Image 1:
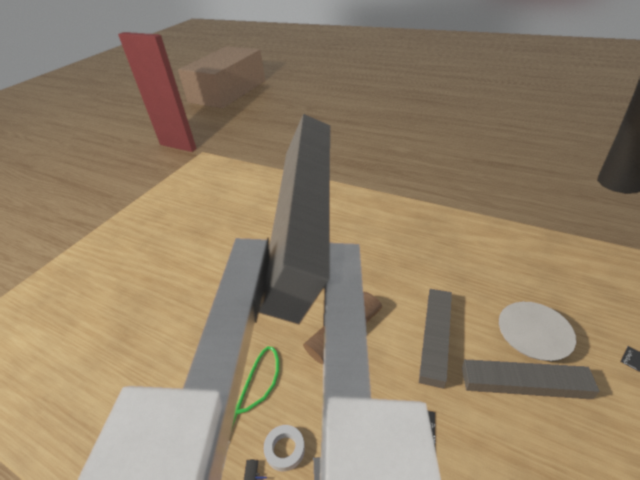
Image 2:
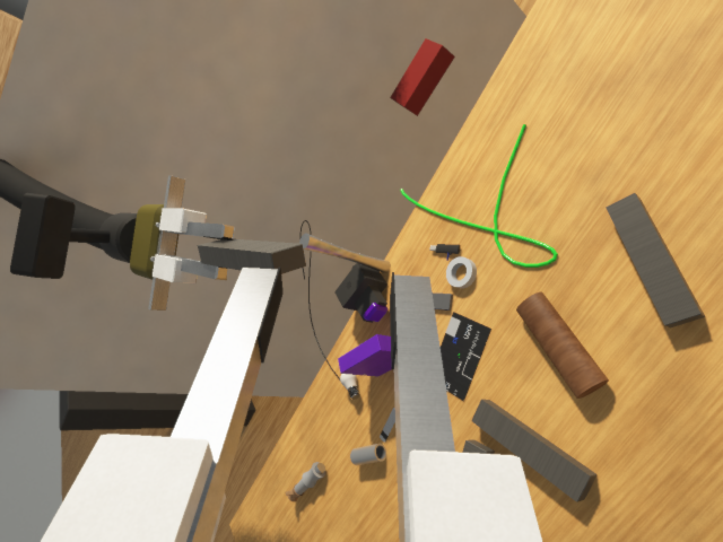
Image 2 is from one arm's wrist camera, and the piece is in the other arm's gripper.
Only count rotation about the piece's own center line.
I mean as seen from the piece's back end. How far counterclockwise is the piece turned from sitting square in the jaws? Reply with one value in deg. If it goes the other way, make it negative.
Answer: -22
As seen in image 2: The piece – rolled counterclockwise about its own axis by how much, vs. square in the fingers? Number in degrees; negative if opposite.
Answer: 22
